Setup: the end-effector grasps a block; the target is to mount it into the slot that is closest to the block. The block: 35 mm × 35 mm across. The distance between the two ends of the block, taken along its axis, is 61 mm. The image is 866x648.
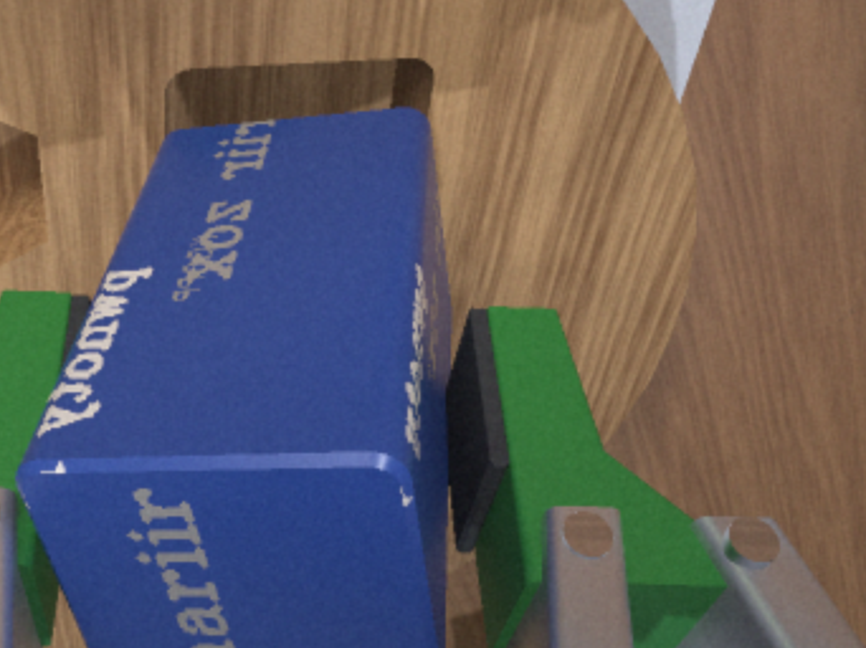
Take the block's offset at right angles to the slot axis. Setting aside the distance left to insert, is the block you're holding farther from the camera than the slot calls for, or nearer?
Farther

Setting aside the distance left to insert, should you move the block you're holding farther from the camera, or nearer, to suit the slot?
Nearer

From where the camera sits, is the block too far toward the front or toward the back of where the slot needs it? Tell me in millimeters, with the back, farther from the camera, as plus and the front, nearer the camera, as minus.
+3 mm

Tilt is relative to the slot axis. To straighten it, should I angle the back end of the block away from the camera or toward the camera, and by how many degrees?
Away from the camera, 10 degrees

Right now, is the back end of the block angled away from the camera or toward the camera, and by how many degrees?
Toward the camera, 10 degrees

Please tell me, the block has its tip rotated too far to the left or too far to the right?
Too far to the right.

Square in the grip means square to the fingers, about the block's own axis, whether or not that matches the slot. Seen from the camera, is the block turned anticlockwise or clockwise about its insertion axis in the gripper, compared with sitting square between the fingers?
Anticlockwise

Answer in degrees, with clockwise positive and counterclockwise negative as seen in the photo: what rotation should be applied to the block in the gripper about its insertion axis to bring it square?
+13°

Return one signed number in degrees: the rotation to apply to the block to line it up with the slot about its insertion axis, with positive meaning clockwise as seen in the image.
13

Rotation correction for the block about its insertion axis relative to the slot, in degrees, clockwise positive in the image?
+13
